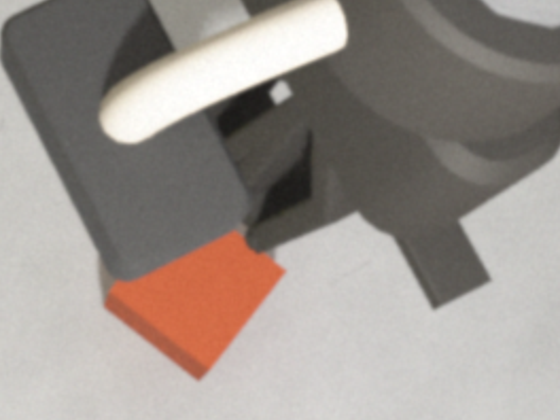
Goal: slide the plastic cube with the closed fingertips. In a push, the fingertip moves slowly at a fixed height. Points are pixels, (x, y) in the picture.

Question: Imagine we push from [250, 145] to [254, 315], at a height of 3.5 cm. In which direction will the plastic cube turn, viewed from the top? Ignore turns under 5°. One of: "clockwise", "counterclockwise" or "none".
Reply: clockwise
